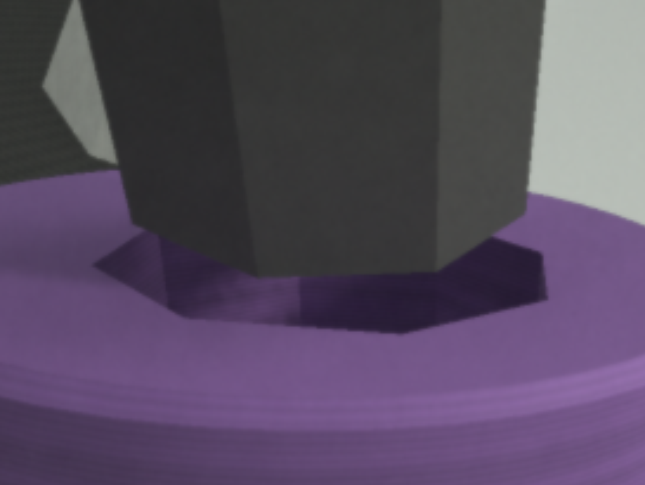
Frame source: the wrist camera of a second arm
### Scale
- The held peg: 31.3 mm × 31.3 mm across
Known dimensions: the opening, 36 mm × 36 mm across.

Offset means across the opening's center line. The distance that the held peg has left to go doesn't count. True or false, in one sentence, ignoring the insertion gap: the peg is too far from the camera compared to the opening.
True, it is too far from the camera.
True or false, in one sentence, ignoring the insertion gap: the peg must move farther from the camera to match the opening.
False, it must not move farther from the camera.
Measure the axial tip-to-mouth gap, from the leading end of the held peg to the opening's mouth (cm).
0.55 cm
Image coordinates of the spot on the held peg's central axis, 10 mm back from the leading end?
[322, 55]
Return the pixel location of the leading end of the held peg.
[331, 184]
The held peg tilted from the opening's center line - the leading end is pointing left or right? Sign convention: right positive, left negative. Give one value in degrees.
2
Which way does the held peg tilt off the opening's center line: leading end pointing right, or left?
right
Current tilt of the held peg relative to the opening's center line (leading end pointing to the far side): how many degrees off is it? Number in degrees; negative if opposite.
12
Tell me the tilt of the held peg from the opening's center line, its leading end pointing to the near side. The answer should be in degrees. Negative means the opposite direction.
-12
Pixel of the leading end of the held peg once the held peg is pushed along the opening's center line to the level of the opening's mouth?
[333, 249]
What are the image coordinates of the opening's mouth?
[337, 258]
